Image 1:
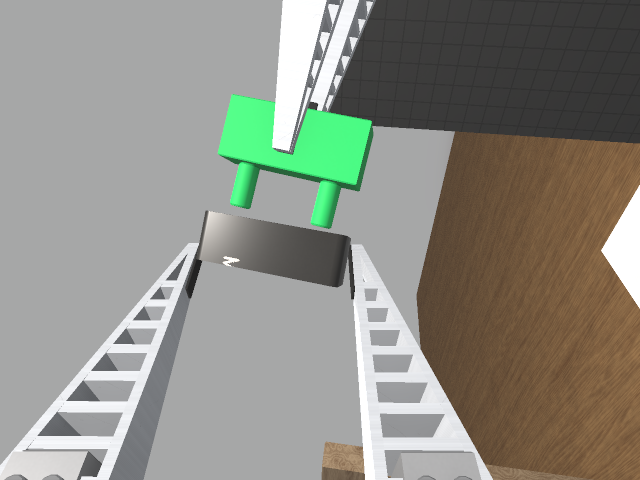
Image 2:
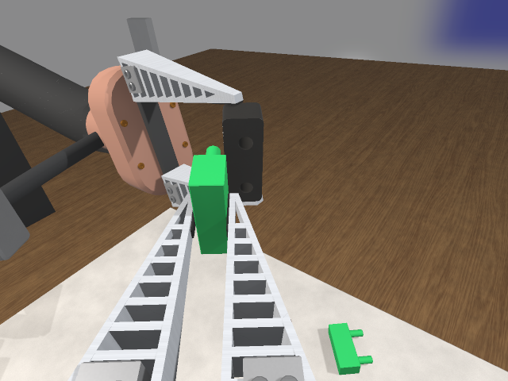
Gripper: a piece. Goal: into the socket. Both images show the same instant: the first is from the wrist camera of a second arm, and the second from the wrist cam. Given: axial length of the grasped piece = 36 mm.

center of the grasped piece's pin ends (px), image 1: [279, 216]
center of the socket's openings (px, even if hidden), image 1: [284, 225]
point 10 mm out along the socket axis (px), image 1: [289, 200]
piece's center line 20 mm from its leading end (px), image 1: [293, 160]
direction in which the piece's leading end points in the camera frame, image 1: [-0.24, 0.97, 0.02]
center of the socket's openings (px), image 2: [245, 166]
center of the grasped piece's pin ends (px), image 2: [215, 173]
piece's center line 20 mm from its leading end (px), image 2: [213, 198]
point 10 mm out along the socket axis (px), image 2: [246, 177]
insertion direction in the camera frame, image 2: [-0.06, -0.64, 0.77]
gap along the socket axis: 0.0021 m
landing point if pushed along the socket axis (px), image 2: [215, 170]
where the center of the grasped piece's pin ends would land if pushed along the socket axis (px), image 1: [278, 222]

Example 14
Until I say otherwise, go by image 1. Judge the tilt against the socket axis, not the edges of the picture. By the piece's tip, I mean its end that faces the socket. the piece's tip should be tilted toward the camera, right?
yes

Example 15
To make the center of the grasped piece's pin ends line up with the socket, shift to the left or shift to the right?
right

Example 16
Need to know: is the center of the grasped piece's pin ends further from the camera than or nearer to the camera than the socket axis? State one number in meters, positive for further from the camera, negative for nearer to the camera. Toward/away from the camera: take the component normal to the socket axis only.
-0.0165

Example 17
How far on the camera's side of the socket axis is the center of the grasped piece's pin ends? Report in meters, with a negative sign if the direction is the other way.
0.0165

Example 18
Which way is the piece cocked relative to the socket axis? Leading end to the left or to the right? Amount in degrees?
left, 3°

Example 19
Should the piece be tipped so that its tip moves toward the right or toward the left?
Its tip should move toward the right.

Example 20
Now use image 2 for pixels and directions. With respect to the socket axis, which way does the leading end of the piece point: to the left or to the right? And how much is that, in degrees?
right, 2°

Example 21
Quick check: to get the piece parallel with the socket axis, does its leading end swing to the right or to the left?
left

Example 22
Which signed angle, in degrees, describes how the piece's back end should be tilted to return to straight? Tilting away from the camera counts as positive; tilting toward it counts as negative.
-4°

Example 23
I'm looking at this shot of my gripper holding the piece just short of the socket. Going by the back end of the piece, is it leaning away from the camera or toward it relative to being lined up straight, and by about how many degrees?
Away from the camera, 4°
